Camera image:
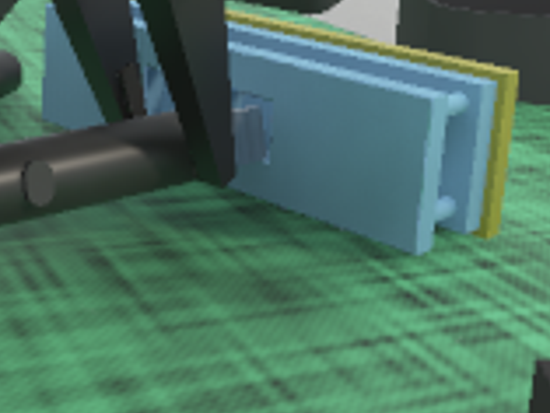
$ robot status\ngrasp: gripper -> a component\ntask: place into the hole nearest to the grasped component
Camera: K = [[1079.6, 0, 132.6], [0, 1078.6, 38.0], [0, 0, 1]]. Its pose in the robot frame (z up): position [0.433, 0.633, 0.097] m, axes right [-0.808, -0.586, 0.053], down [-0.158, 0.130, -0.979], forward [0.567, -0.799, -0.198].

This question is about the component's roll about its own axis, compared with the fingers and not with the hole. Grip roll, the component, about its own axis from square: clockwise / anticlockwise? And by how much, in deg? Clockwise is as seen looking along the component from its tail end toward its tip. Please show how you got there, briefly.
Across its tip, its midline runs from (243, 108) to (248, 157)
Square in the fingers, that would run from (247, 109) to (244, 156)
So it's rolled about 15° anticlockwise
Answer: 15 deg anticlockwise
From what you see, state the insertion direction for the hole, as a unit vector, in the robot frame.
[-0.18, -0.98, 0.00]
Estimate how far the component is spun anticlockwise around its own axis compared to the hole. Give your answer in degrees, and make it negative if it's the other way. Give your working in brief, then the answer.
Across its tip, its midline runs from (243, 108) to (248, 157)
Matched to the hole, that would run from (247, 109) to (244, 156)
So it's rolled about 15° anticlockwise
Answer: 15
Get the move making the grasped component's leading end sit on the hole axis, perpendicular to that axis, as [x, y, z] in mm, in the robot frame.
[1.8, -0.3, 1.6]
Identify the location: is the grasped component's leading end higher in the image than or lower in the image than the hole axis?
Lower
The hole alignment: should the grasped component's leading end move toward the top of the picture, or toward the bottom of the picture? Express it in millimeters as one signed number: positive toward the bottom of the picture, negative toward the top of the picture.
-2.2
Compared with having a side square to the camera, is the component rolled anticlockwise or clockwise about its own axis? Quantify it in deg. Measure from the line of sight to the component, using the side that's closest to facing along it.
8 deg clockwise
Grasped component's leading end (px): (245, 133)
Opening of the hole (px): (246, 124)
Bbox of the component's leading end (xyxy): [225, 108, 266, 157]
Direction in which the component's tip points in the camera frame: [0.76, -0.09, 0.65]
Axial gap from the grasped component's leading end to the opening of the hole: 2.2 mm
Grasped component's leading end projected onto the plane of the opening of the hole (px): (251, 131)
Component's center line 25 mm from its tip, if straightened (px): (178, 149)
